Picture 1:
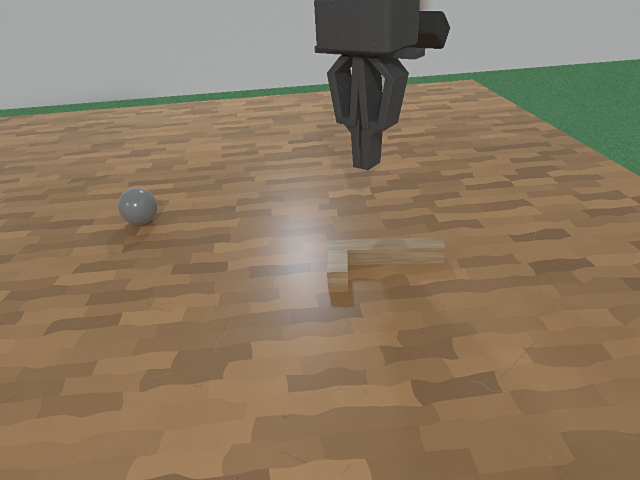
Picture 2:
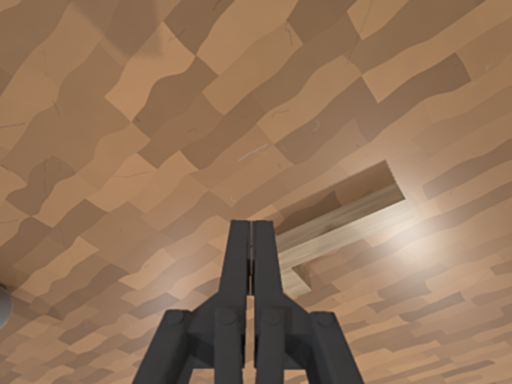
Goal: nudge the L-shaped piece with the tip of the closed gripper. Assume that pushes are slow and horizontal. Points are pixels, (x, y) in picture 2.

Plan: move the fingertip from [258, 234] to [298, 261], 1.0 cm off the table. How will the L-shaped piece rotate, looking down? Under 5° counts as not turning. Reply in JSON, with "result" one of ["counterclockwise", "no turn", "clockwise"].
{"result": "counterclockwise"}
